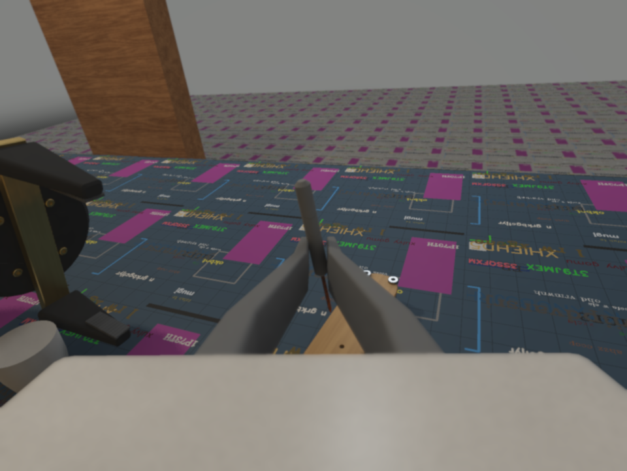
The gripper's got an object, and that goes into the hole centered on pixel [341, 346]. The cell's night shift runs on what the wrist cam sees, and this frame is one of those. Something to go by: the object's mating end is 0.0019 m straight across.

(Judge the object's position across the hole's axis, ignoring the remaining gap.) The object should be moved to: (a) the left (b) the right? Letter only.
b
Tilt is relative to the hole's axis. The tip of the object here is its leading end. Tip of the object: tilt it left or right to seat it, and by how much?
Left by 6°
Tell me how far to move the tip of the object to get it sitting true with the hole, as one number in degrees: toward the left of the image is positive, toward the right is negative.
6°
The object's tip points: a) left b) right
b
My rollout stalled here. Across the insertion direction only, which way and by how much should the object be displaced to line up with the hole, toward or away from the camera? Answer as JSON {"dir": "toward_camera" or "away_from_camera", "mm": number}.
{"dir": "toward_camera", "mm": 7.2}
